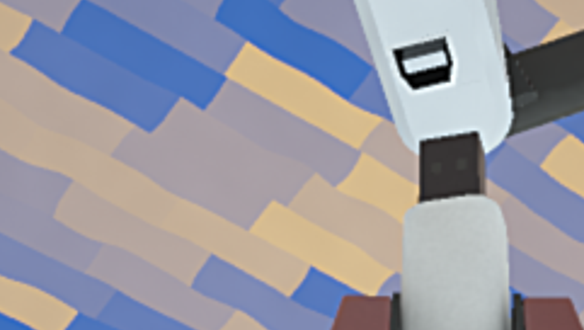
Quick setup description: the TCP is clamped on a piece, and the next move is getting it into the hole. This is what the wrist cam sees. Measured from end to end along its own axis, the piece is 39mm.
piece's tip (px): (455, 151)
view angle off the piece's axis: 48.5°
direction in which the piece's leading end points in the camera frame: [0.00, -0.71, 0.70]
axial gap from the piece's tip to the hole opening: 23.5 mm
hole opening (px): (425, 64)

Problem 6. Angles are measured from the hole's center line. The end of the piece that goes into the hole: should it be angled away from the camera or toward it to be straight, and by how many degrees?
Away from the camera, 16.4°

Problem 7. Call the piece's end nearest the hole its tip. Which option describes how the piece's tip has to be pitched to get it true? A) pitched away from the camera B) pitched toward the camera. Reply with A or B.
A
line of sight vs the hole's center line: 27.8°

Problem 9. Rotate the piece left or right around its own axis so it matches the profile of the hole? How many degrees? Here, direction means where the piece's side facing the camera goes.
left, 0.9°

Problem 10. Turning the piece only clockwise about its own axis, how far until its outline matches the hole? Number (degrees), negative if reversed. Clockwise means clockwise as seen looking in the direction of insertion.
-0.9

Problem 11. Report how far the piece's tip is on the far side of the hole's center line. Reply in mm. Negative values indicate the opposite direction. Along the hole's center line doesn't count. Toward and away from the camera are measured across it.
1.1

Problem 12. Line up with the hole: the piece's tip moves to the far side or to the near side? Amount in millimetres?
near side, 1.1 mm
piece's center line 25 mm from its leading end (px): (456, 307)
